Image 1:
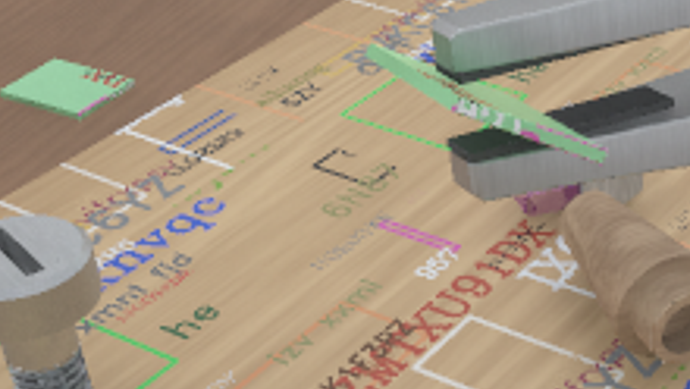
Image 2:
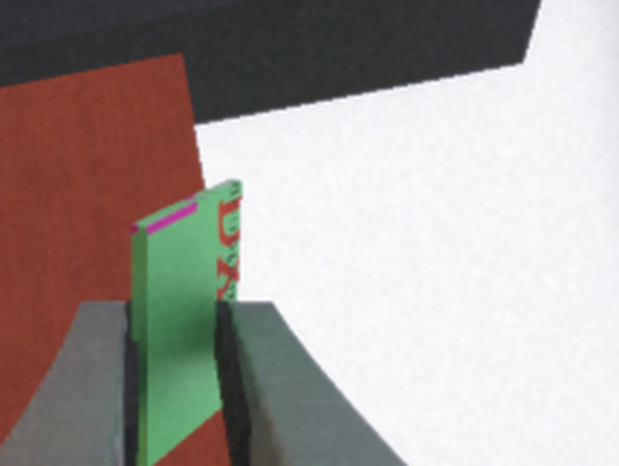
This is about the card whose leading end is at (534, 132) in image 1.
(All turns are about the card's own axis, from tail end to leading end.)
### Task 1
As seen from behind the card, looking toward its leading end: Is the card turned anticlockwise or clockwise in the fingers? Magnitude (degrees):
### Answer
Anticlockwise, 32°
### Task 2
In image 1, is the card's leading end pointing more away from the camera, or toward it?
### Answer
Toward
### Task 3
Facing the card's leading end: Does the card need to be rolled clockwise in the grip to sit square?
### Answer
No
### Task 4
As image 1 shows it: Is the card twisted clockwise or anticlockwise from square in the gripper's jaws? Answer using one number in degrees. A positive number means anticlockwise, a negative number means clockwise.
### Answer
-32
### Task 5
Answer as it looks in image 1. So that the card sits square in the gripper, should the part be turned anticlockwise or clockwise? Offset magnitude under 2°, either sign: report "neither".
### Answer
Anticlockwise
